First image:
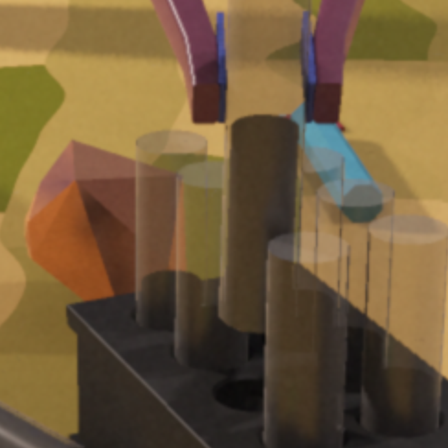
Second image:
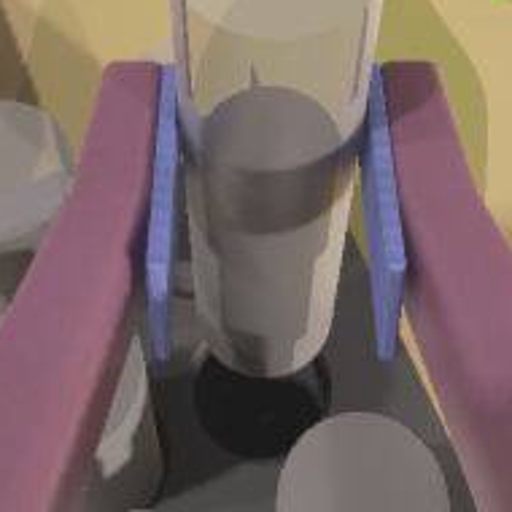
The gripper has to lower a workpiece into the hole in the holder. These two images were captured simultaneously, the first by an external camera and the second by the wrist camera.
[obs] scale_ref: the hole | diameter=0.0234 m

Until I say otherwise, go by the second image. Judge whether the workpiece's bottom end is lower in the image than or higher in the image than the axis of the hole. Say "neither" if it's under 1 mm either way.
Higher
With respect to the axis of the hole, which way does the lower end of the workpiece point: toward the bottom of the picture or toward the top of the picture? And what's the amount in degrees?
2° down
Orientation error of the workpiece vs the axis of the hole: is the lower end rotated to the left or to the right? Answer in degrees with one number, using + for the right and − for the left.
+1
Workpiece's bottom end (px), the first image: (257, 317)
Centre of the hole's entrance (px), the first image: (255, 392)
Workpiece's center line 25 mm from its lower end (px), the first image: (260, 237)
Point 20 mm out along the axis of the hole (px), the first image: (256, 330)
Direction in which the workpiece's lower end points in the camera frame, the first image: [0.03, 0.88, 0.47]
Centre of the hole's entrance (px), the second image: (259, 386)
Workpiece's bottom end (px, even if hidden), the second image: (264, 309)
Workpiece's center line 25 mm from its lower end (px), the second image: (266, 251)
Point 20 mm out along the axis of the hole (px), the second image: (262, 355)
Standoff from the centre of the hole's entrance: 0.0264 m
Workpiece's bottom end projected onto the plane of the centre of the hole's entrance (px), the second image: (260, 354)
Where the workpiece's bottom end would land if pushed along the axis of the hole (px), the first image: (255, 400)
